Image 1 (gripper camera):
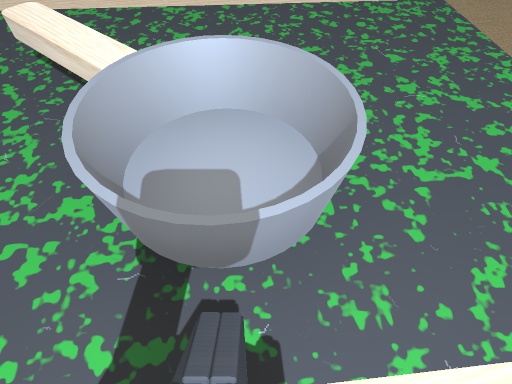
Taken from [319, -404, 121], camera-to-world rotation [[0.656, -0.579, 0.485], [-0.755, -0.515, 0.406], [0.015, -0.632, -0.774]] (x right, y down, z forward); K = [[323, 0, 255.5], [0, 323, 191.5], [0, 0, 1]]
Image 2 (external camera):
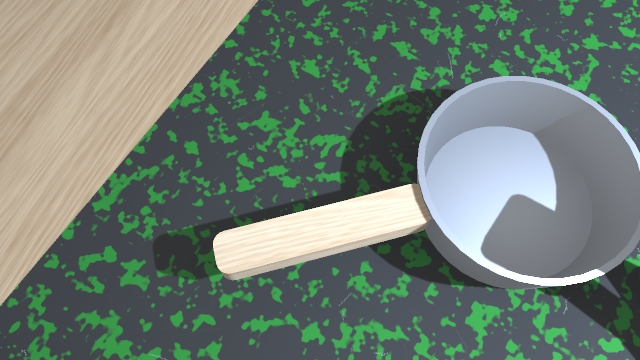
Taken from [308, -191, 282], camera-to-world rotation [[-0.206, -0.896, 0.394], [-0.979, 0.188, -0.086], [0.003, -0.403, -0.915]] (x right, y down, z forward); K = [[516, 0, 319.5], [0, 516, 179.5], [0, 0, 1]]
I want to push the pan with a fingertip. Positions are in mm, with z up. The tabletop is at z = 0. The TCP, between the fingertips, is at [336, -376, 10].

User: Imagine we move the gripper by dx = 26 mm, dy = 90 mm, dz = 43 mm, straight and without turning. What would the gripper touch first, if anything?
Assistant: The pan
